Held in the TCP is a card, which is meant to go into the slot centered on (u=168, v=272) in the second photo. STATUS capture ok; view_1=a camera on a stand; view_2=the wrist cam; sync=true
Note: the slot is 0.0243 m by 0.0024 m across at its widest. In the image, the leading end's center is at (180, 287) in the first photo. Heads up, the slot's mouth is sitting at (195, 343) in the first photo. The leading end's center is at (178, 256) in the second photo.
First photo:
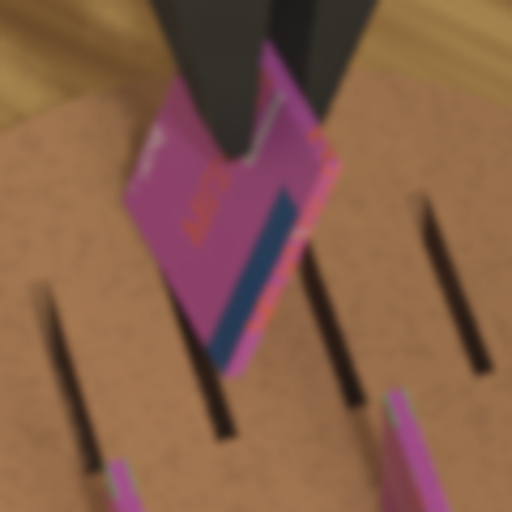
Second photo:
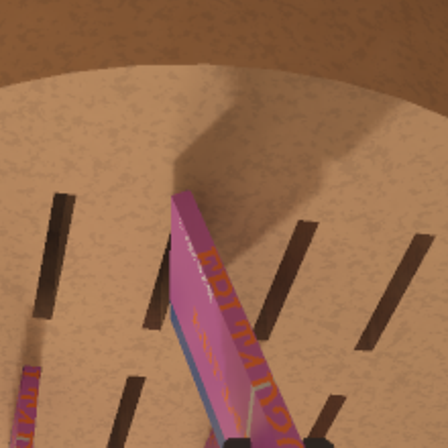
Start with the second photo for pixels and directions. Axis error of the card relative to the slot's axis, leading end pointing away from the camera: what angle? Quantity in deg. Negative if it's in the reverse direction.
-2
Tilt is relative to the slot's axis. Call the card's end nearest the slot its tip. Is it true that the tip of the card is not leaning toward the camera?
No
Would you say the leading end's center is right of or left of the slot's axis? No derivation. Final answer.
Right
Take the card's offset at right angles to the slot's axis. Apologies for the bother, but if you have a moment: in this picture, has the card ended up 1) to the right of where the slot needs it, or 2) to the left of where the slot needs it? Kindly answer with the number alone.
1
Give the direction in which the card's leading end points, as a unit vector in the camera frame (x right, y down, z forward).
[-0.33, -0.63, 0.70]
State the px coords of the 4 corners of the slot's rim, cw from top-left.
(177, 206), (199, 208), (160, 330), (141, 328)
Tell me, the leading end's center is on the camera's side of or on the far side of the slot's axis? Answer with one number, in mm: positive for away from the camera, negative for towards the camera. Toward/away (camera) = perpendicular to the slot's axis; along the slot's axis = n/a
-6
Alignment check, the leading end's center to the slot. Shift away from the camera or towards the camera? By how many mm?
Away, 6 mm
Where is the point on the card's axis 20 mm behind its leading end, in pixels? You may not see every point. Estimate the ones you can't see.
(248, 425)
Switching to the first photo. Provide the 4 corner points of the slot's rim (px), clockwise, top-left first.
(152, 252), (175, 246), (240, 437), (216, 443)
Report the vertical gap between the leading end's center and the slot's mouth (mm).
2 mm
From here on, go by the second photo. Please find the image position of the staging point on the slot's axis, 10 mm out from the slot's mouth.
(168, 351)
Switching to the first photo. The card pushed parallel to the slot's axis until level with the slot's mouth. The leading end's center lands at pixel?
(181, 297)
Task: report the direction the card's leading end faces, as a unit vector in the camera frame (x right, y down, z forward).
[-0.39, 0.66, 0.64]
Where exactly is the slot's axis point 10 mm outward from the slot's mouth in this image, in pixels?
(192, 285)
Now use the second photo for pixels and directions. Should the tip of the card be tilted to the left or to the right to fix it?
The tip should be tilted to the right.
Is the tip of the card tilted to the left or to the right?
The tip is tilted to the left.
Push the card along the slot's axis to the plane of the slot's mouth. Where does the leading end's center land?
(178, 242)
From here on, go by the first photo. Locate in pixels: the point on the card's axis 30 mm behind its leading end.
(271, 87)
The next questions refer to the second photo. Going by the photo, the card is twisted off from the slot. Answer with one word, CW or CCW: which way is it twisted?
CCW
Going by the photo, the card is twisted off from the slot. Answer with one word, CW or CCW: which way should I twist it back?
CW
